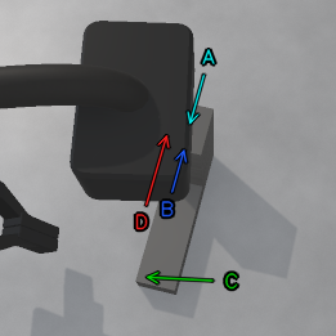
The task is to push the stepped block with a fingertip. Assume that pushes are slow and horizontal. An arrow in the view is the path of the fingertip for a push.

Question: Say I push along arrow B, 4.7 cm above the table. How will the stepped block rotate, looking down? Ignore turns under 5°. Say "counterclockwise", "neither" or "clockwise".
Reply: neither
